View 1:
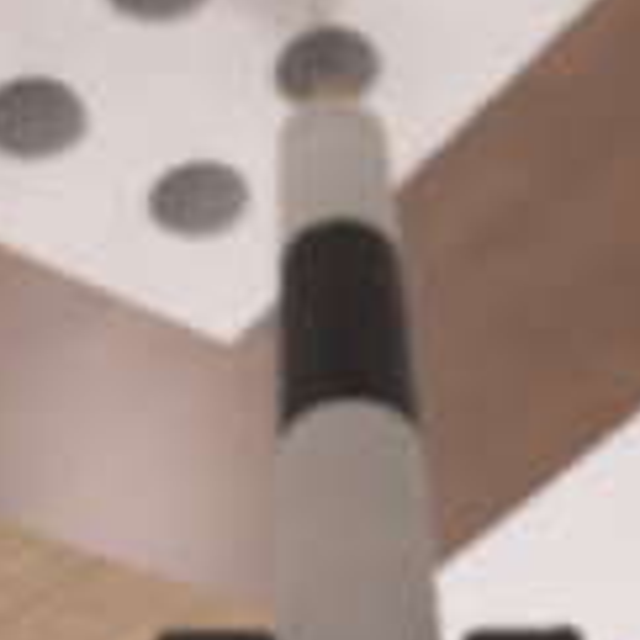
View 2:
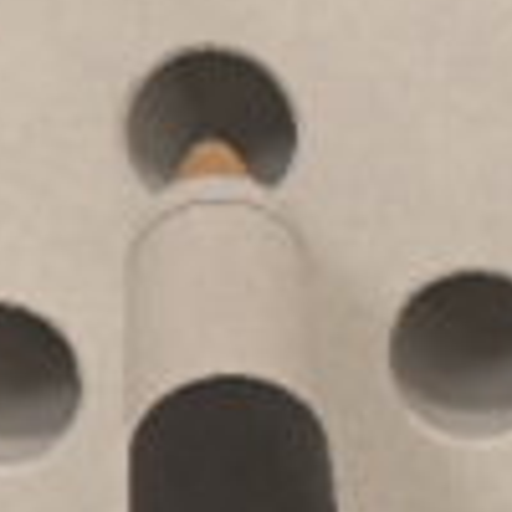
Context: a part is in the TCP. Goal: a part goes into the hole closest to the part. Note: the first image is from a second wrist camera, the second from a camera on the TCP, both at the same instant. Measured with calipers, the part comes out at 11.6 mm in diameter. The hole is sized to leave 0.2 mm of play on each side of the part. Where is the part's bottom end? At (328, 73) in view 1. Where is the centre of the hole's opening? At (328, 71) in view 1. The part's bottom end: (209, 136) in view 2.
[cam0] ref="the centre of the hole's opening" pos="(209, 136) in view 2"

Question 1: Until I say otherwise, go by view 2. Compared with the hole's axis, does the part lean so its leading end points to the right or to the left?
Left
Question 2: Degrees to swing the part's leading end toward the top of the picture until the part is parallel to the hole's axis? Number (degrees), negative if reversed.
-15
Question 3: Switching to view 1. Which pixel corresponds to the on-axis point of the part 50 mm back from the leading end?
(342, 315)
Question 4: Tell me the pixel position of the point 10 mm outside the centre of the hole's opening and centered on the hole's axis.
(342, 129)
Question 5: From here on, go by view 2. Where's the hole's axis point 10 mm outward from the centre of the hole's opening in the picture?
(192, 164)
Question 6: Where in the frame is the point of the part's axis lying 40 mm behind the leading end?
(227, 439)
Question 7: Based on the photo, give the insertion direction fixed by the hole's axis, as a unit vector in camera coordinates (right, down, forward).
[0.14, -0.14, 0.98]
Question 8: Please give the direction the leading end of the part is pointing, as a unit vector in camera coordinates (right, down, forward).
[0.00, -0.39, 0.92]
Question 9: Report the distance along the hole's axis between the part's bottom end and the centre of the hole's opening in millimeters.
0.3 mm
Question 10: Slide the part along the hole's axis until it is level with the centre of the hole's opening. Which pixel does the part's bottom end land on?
(210, 135)
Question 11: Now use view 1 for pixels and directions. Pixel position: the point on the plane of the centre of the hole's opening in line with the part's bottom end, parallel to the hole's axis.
(327, 71)
